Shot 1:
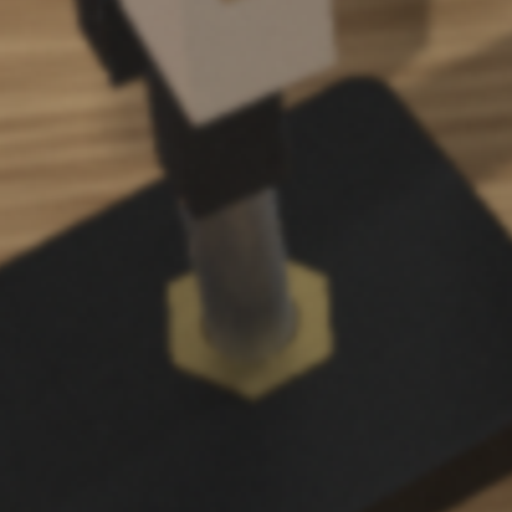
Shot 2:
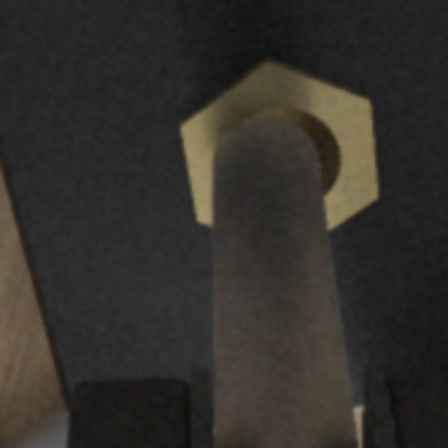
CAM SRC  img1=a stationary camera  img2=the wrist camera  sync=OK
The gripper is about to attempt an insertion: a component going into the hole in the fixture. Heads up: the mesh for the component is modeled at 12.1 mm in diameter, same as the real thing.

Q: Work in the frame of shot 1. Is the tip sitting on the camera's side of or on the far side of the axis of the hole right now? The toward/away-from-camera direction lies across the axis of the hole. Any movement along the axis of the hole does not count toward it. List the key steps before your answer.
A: Shot 1: tip at (250, 323), hole at (249, 319)
Shot 2: tip at (265, 166), hole at (281, 162)
Let g be the gap along the axis, d the offset away from shot 1's camera, and s the offset to the right in shot 1
s ≈ 0.1 mm
In shot 1 it looks -0.6 mm out along the axis: 0.54 g + 0.84 d = -0.6
In shot 2 it looks -1.8 mm across the axis (right is positive): 0.89 d - 0.46 s = -1.8
Solving: g = 2.0 mm, d = -2.0 mm
Final answer: camera's side
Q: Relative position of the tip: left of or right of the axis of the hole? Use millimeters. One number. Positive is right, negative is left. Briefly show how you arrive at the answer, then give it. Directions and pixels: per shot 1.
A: Tip at (250, 323), hole at (249, 319)
Gap along the axis ≈ 2.1 mm
Pushed straight in, it lands at (251, 332)
Its miss has a component of 0.6 px right
Scale that way ≈ 7.4 px/mm
Offset = 0.6 / 7.4 = 0.1 mm
Final answer: 0.1
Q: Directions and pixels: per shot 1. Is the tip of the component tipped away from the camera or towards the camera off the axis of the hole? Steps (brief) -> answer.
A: Tip at (250, 323)
20 mm back along its center line: (235, 246)
If it were straight, that would be at (245, 242)
The difference has a component of 3.6 px towards the camera
At about 6.36 px/mm, that's 3.6 / 6.36 = 0.6 mm
Its rear end leans asin(0.6 / 20) = 2° that way, so its tip points away from the camera
Final answer: away
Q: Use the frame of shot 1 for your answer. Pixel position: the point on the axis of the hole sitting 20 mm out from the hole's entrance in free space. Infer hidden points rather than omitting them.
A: (244, 238)
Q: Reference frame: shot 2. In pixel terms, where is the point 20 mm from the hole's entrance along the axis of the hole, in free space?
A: (289, 258)
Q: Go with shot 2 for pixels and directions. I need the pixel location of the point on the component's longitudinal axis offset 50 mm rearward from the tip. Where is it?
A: (284, 420)
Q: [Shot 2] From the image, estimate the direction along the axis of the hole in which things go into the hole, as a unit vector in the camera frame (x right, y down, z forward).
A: [-0.03, -0.67, 0.74]
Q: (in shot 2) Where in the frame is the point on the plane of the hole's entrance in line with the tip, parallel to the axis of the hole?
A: (264, 157)
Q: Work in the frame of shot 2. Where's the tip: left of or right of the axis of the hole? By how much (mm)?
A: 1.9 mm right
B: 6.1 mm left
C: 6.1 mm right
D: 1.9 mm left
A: D
